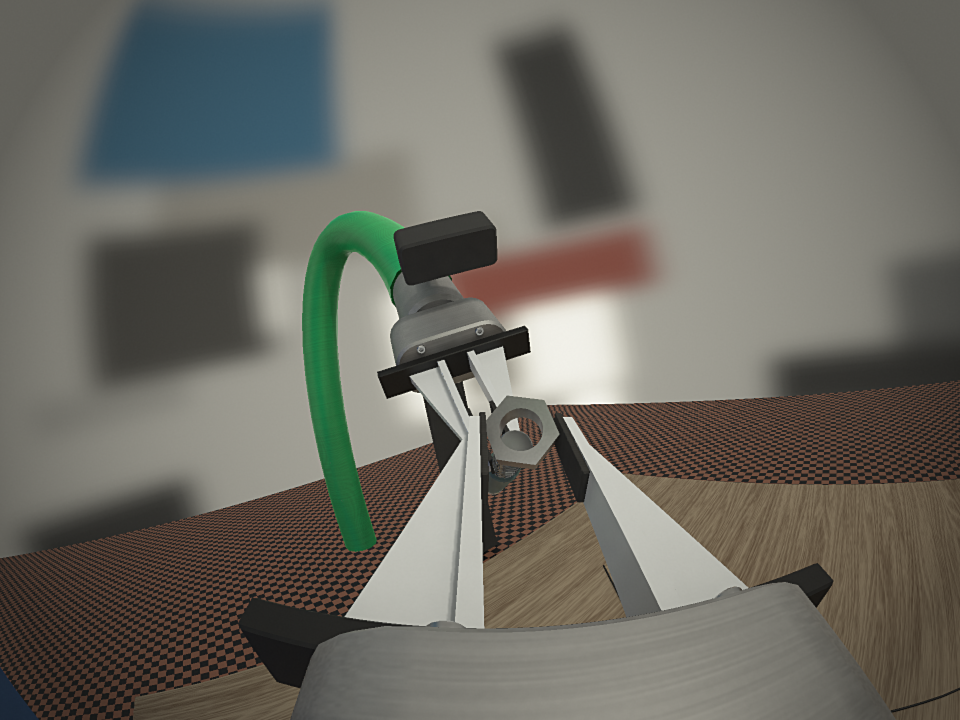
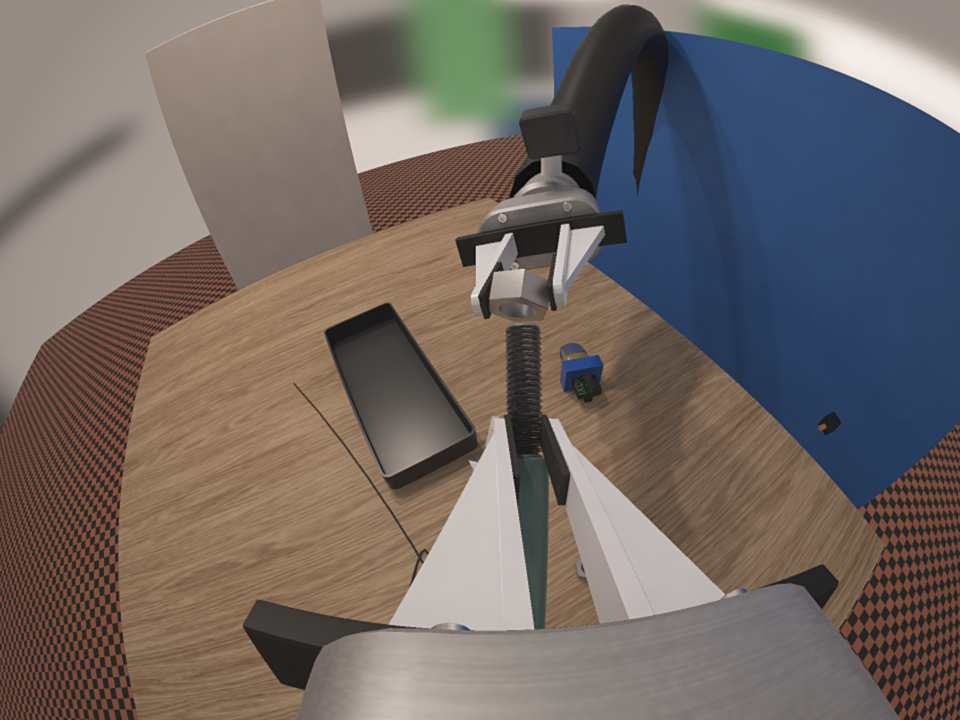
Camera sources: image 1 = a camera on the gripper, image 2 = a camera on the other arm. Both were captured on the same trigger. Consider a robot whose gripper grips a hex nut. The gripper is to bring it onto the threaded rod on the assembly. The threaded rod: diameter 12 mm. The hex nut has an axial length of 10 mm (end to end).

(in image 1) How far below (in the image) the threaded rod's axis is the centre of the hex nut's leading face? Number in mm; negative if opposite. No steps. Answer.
-2.1
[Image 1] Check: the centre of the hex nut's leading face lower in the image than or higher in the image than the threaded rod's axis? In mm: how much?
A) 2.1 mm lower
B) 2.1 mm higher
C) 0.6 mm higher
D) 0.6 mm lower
B
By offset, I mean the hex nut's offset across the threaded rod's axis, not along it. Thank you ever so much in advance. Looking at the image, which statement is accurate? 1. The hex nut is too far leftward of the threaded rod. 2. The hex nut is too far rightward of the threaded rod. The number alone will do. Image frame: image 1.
2
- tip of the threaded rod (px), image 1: (515, 447)
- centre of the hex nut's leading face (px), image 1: (521, 437)
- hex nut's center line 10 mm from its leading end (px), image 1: (520, 429)
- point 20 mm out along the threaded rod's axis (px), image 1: (523, 433)
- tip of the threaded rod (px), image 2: (522, 328)
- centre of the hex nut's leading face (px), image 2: (517, 310)
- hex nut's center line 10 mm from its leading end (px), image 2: (520, 284)
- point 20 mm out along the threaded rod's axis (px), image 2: (521, 276)
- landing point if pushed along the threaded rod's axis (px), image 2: (517, 326)
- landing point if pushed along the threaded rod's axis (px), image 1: (519, 440)
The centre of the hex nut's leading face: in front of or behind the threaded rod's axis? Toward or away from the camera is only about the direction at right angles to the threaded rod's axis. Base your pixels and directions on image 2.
in front
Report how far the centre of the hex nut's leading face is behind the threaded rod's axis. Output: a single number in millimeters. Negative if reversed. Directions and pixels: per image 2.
-1.7
